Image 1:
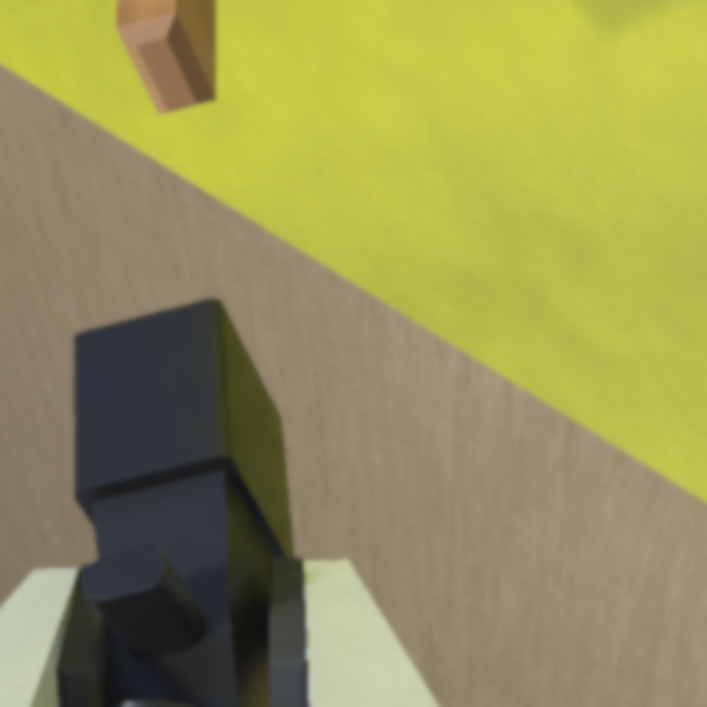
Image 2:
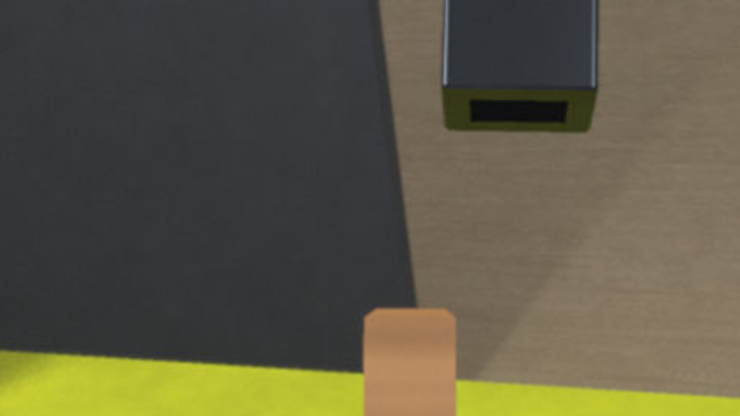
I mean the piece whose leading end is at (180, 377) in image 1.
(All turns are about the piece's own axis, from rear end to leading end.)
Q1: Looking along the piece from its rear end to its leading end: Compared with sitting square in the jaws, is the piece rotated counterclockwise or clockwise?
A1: Counterclockwise
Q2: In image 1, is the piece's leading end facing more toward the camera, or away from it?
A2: Away
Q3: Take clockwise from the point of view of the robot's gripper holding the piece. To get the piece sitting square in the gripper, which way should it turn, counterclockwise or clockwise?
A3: Clockwise
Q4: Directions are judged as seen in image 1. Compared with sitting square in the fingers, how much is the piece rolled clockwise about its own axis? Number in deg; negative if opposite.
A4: -16
